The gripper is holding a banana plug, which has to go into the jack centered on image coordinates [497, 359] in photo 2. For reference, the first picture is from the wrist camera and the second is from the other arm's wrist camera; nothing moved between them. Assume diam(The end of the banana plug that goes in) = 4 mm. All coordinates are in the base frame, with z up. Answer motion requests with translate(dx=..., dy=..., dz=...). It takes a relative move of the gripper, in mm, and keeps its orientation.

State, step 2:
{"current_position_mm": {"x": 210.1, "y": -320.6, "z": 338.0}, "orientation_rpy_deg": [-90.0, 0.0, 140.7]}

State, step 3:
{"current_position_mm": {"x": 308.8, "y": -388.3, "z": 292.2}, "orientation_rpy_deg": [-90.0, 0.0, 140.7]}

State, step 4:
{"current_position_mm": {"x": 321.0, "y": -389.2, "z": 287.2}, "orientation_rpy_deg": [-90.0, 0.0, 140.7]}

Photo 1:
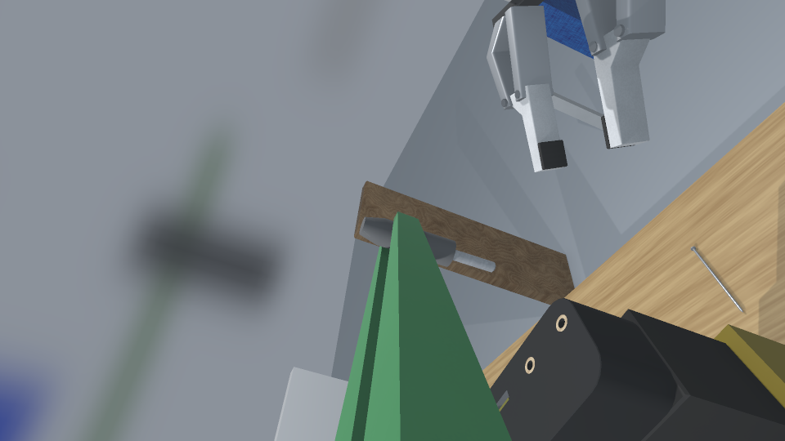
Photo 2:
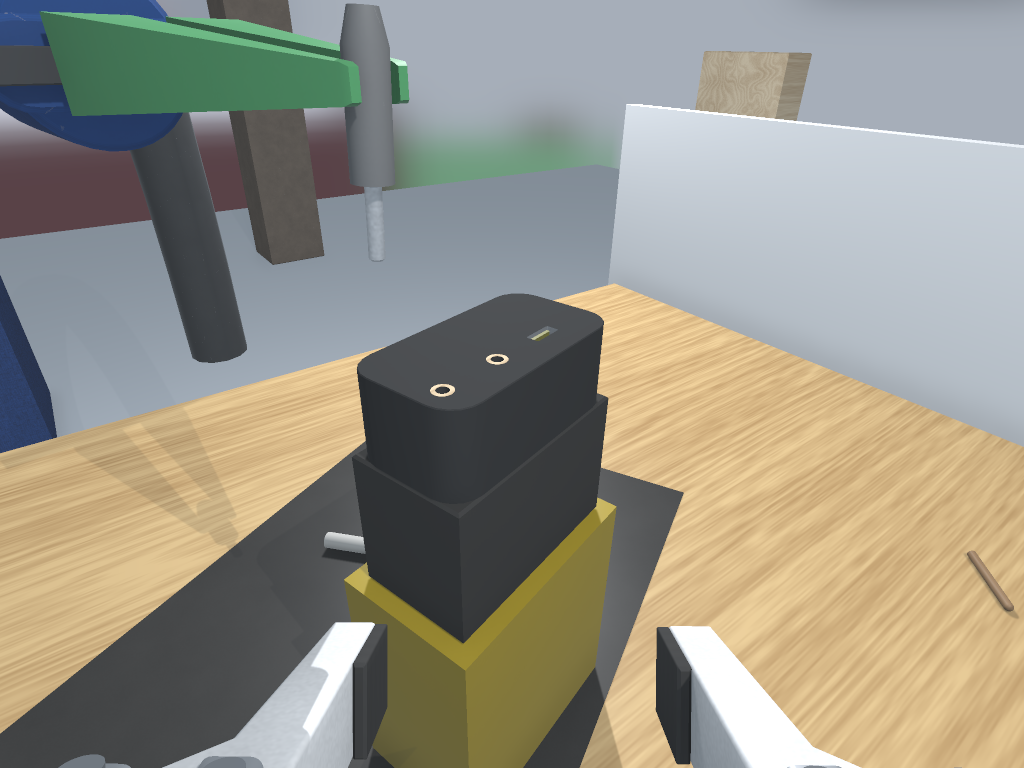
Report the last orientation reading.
[-90.0, 0.0, 140.7]
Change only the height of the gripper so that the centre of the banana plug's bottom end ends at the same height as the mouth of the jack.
translate(dx=0.0, dy=0.0, dz=-42.2)
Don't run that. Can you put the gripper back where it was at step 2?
translate(dx=-110.9, dy=68.6, dz=50.8)
